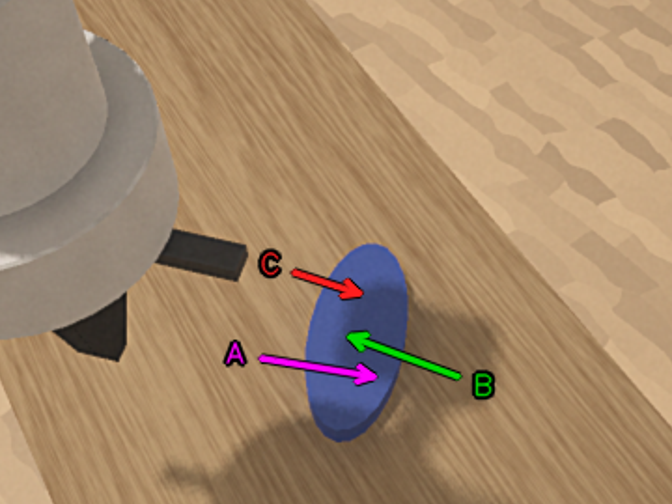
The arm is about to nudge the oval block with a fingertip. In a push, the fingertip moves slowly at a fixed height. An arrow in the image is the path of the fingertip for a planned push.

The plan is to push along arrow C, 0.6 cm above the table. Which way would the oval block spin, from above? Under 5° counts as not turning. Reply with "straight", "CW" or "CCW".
CW
